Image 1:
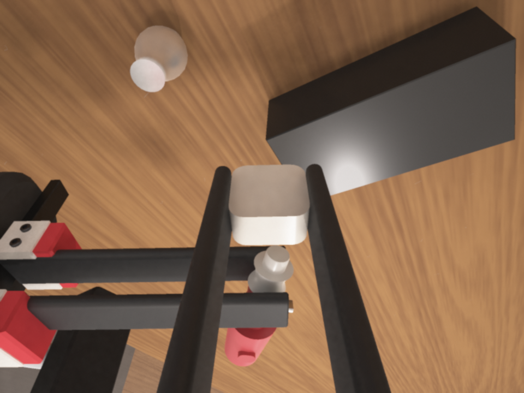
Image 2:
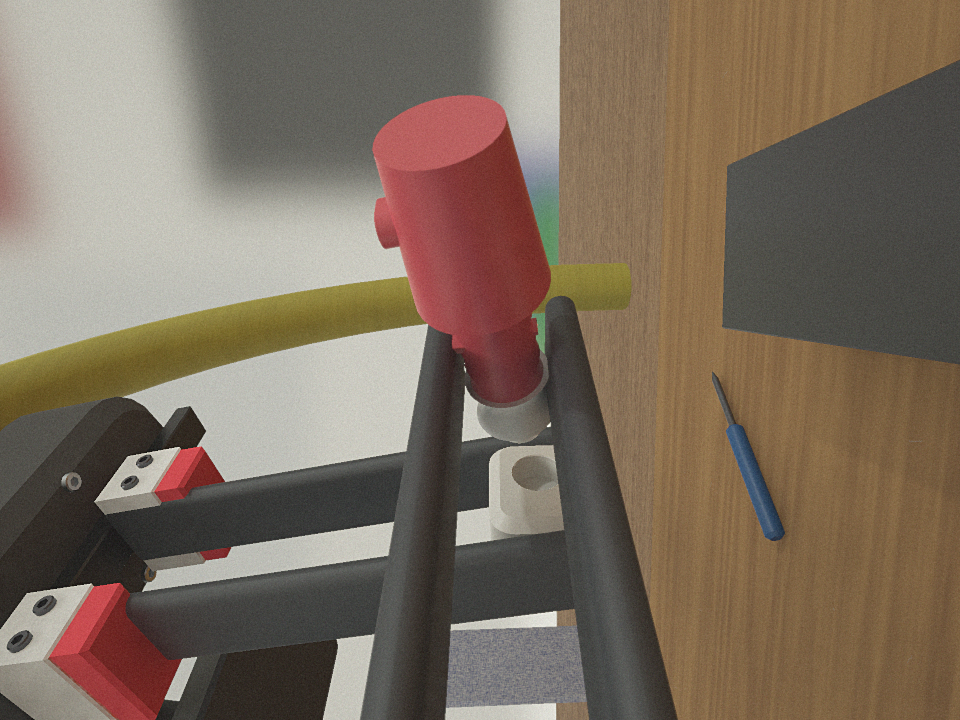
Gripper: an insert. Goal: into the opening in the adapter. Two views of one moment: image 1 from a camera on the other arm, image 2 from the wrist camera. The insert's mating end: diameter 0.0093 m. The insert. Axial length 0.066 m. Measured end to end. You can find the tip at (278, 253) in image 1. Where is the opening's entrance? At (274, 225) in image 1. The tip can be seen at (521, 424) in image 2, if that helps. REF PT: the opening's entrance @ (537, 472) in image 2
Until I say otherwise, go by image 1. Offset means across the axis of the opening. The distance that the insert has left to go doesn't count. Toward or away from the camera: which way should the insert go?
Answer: Away from the camera

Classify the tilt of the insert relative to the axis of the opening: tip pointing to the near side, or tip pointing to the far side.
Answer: Far side

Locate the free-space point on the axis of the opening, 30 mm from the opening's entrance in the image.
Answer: (275, 272)

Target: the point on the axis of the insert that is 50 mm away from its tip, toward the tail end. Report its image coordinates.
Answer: (249, 329)

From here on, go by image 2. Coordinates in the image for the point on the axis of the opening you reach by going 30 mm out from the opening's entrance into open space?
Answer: (537, 356)

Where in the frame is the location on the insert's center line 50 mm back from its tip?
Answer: (467, 233)

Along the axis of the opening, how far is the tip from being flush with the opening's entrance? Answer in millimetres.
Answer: 12.3 mm

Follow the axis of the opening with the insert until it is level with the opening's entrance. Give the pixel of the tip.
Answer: (521, 468)

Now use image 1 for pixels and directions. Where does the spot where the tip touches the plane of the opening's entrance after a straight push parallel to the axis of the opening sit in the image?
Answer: (278, 232)
